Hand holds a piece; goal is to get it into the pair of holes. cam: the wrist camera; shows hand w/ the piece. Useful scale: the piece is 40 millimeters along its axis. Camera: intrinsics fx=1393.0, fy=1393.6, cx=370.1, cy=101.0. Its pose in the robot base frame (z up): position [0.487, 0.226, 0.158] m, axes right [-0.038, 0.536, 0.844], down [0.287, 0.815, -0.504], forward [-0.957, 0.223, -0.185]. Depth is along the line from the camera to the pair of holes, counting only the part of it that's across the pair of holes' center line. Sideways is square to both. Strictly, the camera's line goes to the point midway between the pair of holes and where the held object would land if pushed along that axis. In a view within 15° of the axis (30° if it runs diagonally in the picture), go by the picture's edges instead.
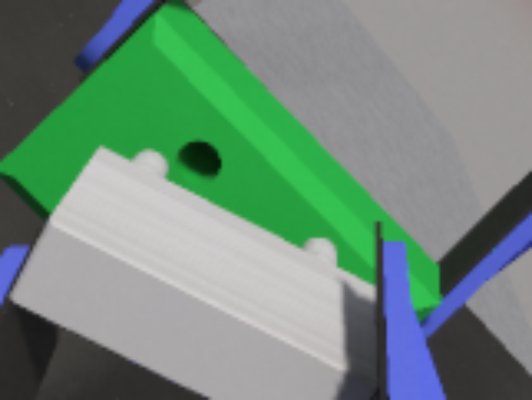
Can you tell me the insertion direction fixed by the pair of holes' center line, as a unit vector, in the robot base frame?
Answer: [-1.00, 0.06, -0.04]
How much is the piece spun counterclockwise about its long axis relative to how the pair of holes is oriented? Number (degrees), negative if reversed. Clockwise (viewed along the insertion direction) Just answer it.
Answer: 18
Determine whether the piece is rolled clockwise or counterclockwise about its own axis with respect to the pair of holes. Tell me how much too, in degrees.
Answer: counterclockwise, 18 degrees
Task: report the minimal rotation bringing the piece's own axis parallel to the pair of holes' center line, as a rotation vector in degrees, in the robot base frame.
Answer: [0, 2, -2]
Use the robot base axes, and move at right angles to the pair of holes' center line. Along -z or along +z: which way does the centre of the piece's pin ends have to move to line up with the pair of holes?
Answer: +z
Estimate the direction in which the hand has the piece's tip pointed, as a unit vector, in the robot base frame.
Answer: [-1.00, 0.03, -0.08]
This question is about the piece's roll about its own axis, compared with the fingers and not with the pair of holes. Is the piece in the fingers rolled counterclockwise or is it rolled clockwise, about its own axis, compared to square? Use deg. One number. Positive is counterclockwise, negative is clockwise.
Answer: -29
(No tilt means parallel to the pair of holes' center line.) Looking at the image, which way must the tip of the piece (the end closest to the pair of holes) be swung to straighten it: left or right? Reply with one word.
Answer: right
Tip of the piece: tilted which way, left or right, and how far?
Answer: 3° to the left
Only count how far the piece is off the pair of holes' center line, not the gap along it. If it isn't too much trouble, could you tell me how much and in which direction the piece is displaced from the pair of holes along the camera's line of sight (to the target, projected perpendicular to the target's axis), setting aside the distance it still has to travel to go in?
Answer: 1.8 mm toward the camera
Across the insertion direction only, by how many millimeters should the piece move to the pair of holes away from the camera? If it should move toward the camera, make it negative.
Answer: +1.8 mm
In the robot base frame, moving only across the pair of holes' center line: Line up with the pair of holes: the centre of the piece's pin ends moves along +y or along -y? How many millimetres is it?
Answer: +y, 4.3 mm
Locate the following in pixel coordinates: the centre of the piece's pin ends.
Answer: [234, 210]
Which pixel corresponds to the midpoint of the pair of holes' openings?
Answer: [263, 228]
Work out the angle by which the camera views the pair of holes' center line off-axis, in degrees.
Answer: 19 degrees
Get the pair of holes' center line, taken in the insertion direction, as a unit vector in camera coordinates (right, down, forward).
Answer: [0.04, -0.22, 0.98]
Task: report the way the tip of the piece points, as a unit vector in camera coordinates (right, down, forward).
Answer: [-0.01, -0.22, 0.97]
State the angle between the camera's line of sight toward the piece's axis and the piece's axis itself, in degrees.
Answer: 18 degrees
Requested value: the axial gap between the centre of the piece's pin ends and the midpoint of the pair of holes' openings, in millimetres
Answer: 3.4 mm
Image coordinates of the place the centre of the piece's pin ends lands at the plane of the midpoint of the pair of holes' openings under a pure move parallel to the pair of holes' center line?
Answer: [238, 202]
